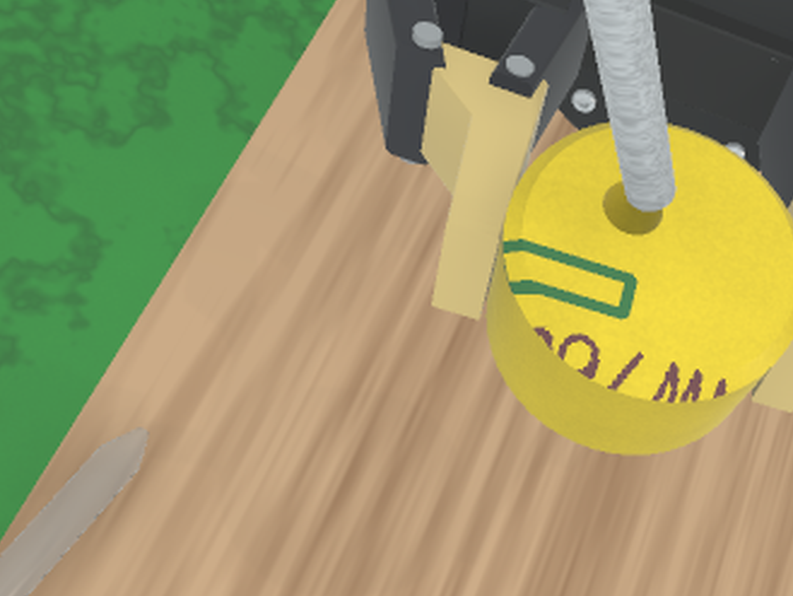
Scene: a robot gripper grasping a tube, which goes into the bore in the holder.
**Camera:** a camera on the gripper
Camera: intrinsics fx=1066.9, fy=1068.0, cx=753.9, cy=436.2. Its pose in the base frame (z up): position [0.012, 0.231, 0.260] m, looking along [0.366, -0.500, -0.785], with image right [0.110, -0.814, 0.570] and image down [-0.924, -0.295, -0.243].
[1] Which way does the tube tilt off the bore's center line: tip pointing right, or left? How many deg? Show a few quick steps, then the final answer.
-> Tip at [650, 190]
30 mm back along its center line: [624, 41]
If it were straight, that would be at [709, 60]
The difference has a component of 85.3 px left
At about 8.62 px/mm, that's 85.3 / 8.62 = 9.9 mm
Its rear end leans asin(9.9 / 30) = 19° that way, so its tip points right
Answer: right, 19°
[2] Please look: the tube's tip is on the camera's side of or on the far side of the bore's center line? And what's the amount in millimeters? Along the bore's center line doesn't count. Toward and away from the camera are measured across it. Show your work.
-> Tip at [650, 190], bore at [633, 207]
Gap along the axis ≈ 7.0 mm
Pushed straight in, it lands at [639, 214]
Its miss has a component of 3.3 px towards the camera
Scale that way ≈ 5.65 px/mm
Offset = 3.3 / 5.65 = 0.6 mm
Answer: camera's side, 0.6 mm
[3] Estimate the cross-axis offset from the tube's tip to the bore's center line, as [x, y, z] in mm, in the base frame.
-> [0.8, 1.1, -0.3]
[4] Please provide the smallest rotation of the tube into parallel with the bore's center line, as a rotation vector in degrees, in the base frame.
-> [20, 0, 0]
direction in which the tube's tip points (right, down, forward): [0.01, 0.37, 0.93]
